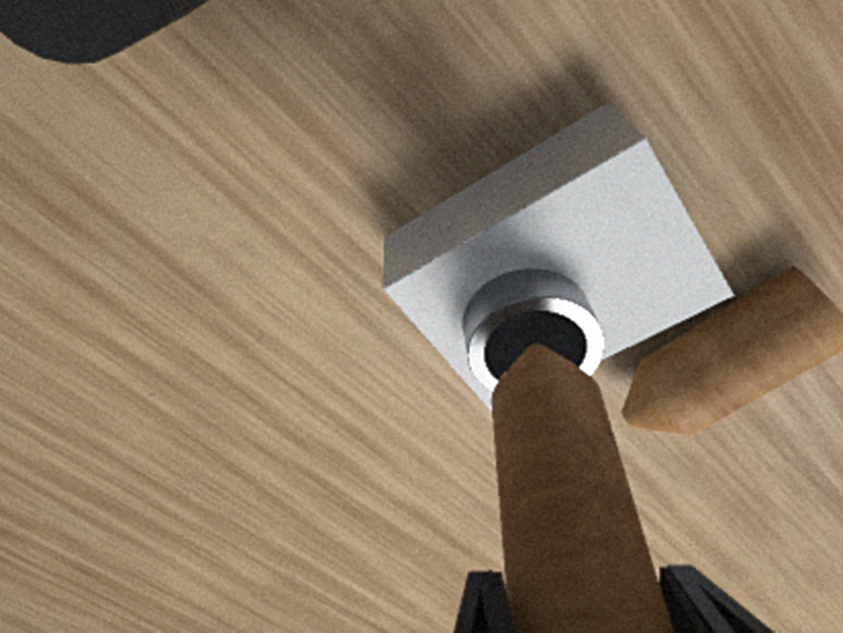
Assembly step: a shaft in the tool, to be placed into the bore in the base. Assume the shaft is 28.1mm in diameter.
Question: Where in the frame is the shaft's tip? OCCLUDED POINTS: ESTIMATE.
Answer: (536, 352)

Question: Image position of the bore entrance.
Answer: (535, 351)

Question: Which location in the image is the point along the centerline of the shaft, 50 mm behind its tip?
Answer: (571, 536)

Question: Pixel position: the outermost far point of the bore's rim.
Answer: (547, 388)

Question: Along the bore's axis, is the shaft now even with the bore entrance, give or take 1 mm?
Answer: Yes

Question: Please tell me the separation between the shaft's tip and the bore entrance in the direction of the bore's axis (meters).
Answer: 0.0004 m

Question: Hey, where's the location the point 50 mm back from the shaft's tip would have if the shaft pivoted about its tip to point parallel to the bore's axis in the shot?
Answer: (594, 536)

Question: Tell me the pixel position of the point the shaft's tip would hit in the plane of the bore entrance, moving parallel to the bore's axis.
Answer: (536, 351)

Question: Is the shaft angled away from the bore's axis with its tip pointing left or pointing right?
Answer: Right

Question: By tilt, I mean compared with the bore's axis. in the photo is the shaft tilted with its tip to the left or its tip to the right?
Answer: right

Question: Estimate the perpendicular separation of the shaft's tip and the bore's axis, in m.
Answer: 0.0003 m
